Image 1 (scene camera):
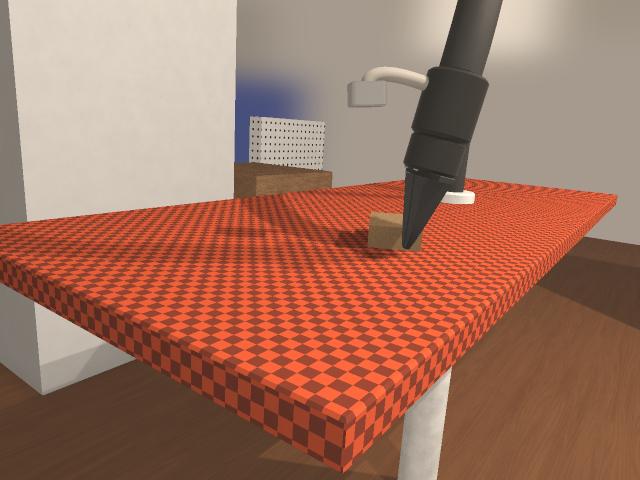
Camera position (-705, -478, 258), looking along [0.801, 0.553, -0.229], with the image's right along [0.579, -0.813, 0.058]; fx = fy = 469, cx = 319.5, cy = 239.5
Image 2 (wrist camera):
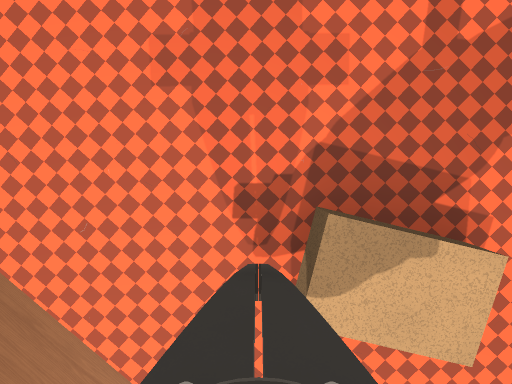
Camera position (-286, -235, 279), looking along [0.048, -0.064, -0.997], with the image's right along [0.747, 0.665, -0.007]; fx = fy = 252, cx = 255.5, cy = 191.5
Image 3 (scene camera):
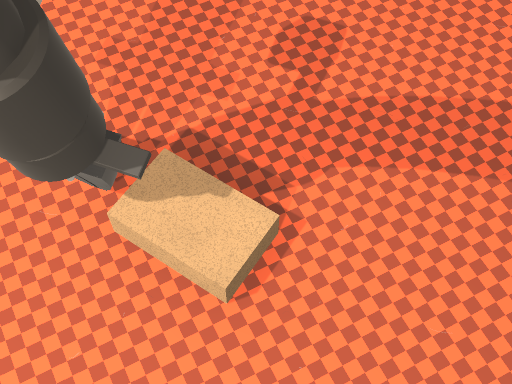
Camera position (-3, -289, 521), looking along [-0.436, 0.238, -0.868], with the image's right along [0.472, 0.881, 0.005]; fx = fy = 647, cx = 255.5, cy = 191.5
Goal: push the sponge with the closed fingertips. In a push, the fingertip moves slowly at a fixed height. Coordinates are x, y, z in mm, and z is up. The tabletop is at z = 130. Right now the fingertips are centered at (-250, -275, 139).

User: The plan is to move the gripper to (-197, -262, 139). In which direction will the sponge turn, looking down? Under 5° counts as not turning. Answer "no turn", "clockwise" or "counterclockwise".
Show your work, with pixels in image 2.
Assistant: The push goes from (258, 266) to (341, 308).
In image 2, it goes mostly right.
The center of mass is at (388, 281). Projected to the push's height, it's at (384, 277).
The push's line passes below the center of mass.
Pushing right, below the center of mass, turns it counterclockwise.
Answer: counterclockwise
